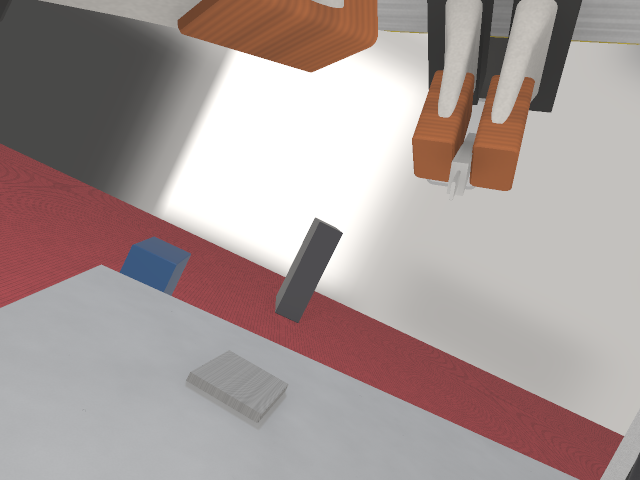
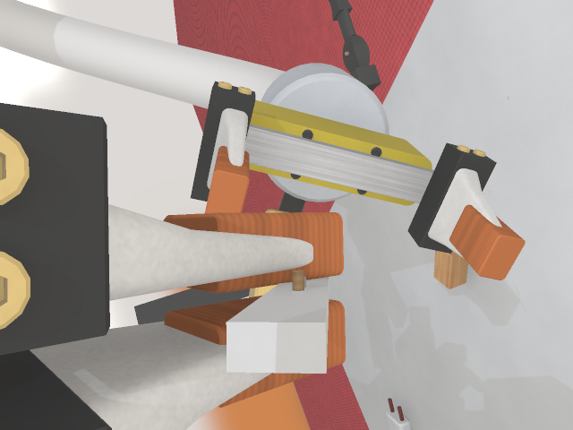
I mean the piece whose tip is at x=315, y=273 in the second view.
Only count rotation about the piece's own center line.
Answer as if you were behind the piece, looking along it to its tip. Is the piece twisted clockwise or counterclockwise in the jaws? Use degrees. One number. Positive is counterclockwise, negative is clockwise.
0
